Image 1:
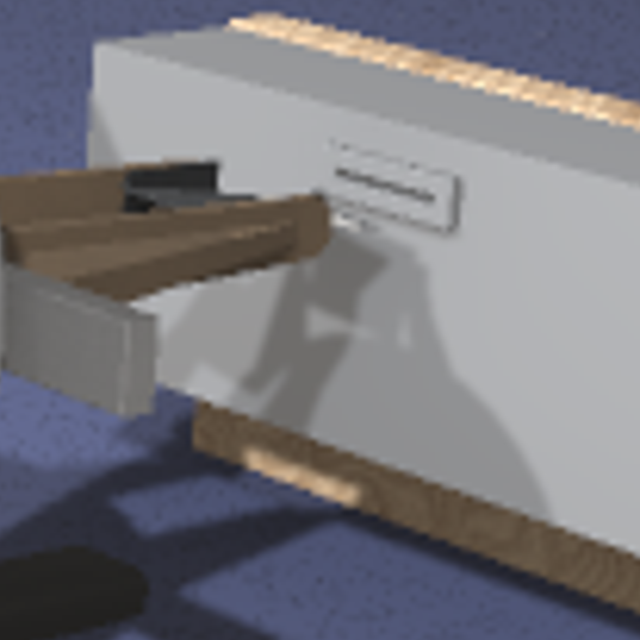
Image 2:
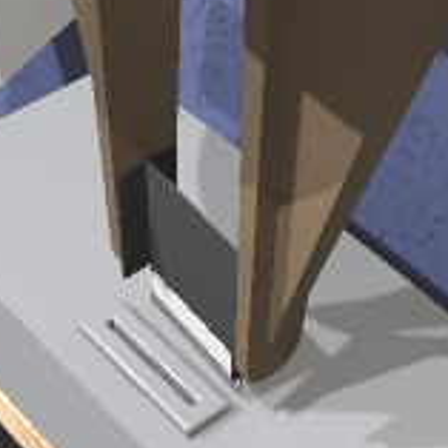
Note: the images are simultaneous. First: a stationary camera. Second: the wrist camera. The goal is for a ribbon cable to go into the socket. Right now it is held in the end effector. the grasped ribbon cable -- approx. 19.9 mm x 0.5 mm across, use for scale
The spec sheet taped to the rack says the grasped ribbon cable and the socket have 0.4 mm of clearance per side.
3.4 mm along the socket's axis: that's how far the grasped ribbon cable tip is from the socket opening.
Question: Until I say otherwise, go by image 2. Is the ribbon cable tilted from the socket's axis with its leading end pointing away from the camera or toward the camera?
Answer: away
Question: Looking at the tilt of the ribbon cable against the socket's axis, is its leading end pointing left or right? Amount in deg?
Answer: left, 1°
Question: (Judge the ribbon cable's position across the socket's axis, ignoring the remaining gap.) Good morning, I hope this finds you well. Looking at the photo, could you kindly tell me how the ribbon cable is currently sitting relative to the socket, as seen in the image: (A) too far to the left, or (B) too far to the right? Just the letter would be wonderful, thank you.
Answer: B
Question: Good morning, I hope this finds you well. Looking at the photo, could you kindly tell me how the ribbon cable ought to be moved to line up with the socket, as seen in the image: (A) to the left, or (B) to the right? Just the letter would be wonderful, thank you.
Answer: A
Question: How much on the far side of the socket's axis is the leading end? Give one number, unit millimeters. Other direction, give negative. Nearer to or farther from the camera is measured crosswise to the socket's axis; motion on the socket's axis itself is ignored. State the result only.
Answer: -1
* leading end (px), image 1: [342, 213]
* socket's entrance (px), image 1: [382, 186]
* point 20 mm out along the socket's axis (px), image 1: [294, 201]
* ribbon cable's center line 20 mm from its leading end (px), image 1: [240, 206]
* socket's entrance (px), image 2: [151, 359]
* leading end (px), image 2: [195, 347]
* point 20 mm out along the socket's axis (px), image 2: [145, 267]
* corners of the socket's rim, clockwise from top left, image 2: [105, 322], [113, 317], [198, 399], [191, 404]
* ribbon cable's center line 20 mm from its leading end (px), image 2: [197, 279]
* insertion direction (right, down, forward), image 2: [0.02, 0.52, 0.85]
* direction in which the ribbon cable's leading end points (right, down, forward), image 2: [0.00, 0.32, 0.95]
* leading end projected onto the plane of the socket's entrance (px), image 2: [195, 362]
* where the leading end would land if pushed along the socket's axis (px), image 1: [357, 211]
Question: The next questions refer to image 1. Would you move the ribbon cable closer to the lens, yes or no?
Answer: Yes
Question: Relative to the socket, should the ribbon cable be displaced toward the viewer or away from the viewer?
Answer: Toward the viewer
